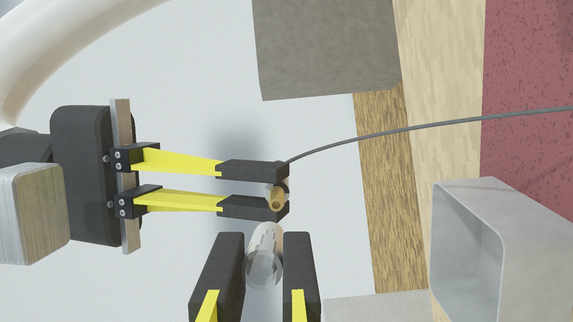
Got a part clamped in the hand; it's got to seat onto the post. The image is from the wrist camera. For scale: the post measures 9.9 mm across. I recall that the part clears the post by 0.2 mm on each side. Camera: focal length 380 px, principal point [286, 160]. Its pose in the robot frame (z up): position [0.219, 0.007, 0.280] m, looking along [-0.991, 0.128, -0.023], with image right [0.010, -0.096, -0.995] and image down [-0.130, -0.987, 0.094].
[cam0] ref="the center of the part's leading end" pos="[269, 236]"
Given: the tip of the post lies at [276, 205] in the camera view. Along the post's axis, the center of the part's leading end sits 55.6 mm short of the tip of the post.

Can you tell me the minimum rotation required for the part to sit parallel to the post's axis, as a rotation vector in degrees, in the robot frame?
[0, 1, -7]
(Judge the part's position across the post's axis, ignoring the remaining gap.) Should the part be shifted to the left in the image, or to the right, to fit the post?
It should be shifted to the right.
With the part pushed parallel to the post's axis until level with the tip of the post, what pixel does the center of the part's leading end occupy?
[272, 200]
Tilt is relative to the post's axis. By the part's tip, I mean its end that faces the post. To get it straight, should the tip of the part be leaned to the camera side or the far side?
Lean it 6° to the camera side.
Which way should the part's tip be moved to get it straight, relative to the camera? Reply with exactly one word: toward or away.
toward
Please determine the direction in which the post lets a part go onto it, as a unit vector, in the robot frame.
[-0.95, 0.31, -0.03]
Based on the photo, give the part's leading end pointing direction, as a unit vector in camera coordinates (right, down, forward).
[0.02, -0.07, 1.00]
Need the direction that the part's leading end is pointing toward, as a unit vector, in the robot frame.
[-0.98, 0.20, -0.04]
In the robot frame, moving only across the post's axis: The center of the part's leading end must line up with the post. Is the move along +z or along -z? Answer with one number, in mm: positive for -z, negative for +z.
+1.6
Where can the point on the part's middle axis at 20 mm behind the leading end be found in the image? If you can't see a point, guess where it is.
[265, 251]
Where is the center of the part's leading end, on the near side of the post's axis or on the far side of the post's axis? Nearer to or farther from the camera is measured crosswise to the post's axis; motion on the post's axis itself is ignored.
near side
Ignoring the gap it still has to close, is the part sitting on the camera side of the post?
Yes
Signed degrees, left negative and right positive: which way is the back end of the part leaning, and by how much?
-2°
